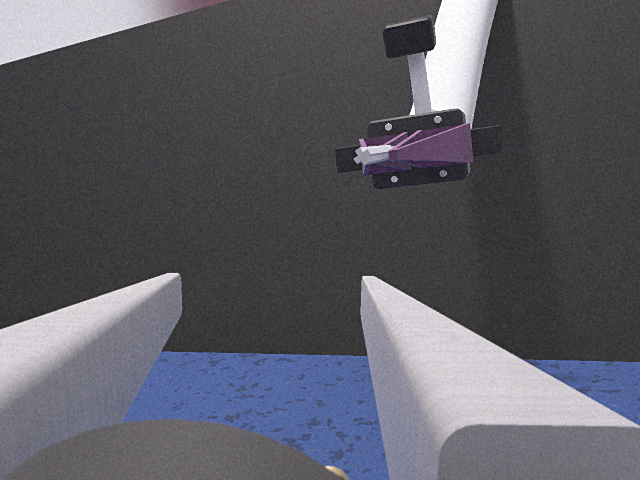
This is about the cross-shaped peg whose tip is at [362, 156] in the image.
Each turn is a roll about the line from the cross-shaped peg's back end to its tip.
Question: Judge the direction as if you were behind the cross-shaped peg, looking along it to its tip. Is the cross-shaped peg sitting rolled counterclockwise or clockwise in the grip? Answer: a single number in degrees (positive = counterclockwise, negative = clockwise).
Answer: -27

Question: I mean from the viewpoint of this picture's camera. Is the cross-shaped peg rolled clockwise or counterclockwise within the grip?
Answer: Counterclockwise

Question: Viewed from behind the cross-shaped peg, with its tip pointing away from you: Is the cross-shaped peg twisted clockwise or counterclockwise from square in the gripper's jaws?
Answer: Clockwise

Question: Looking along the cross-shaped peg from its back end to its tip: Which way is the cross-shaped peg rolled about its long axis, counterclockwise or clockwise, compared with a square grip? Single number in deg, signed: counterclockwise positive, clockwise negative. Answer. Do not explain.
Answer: -27
